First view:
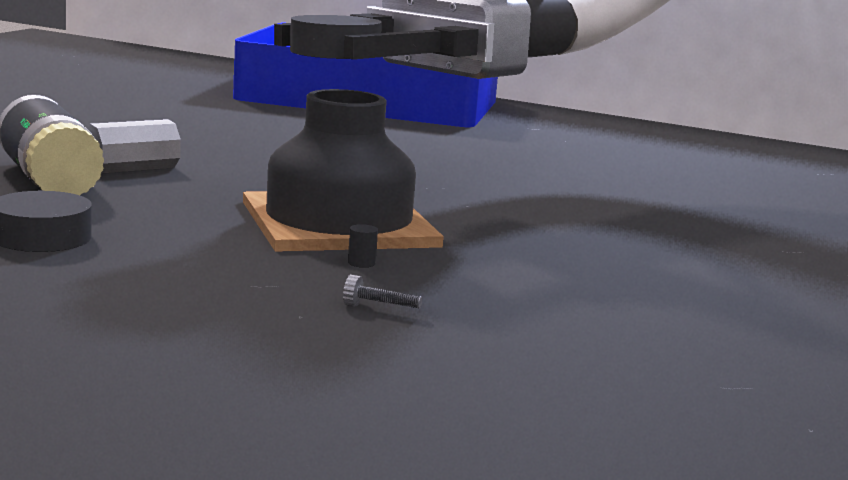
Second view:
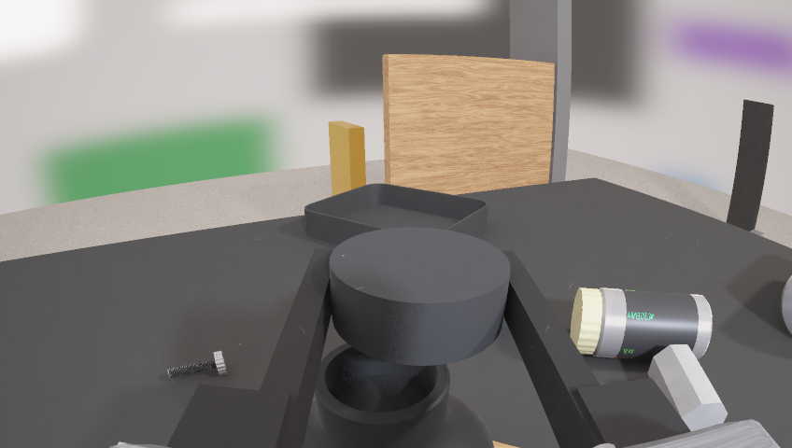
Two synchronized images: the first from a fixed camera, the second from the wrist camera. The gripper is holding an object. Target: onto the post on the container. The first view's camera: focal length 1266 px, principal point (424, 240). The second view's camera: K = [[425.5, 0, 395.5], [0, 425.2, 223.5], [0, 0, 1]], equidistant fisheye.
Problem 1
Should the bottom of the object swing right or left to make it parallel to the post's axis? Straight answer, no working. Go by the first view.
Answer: Left

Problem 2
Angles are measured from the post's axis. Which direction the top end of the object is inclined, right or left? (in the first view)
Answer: It is inclined to the left.

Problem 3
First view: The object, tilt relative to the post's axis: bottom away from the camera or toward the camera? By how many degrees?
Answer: Toward, 2°

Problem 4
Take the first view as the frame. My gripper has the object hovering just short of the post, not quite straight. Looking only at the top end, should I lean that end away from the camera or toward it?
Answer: Toward the camera.

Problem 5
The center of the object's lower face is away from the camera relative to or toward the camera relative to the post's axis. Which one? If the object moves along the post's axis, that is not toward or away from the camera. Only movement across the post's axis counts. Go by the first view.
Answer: Away

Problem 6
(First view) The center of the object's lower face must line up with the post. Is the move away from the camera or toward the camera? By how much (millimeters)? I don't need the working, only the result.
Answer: Toward, 8 mm

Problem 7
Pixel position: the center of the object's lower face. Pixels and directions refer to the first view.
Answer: (335, 52)

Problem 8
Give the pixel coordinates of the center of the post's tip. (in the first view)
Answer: (346, 96)

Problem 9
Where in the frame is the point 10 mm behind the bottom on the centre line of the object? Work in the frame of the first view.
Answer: (335, 34)

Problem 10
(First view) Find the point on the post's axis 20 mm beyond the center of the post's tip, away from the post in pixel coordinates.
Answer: (348, 60)

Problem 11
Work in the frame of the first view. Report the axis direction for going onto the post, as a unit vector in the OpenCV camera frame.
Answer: [-0.08, 0.95, 0.29]

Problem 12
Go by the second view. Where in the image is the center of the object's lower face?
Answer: (417, 313)

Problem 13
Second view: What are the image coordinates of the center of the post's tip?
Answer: (381, 373)

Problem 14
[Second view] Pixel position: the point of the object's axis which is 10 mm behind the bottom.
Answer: (419, 283)

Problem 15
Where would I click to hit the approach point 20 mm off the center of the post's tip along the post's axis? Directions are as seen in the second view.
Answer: (378, 321)

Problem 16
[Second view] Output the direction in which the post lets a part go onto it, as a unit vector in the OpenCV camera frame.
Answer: [0.02, 0.94, 0.33]

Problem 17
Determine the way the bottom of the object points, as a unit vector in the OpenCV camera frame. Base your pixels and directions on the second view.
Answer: [-0.02, 0.94, 0.33]

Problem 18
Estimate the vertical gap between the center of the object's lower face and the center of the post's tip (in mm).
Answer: 22 mm

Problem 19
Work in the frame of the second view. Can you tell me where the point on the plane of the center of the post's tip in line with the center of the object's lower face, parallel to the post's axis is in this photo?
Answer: (416, 373)

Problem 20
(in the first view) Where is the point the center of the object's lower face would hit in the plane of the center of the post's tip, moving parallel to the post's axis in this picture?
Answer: (333, 92)
